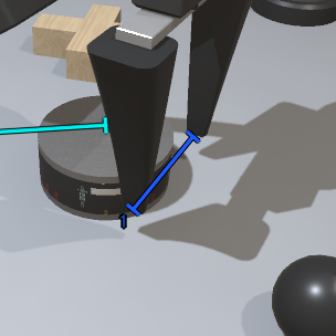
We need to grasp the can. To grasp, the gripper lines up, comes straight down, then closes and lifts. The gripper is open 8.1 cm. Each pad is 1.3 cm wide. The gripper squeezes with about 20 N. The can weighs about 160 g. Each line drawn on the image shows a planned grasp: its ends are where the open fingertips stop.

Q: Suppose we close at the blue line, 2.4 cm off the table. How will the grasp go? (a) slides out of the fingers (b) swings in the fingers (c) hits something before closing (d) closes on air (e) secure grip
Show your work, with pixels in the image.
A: Open fingertips: (133, 209) and (193, 136)
Way in: clear.
The fingers overlap it by 1.1 cm from their tips.
They meet a corner or a slope.
That's too steep for friction to hold.
Answer: a
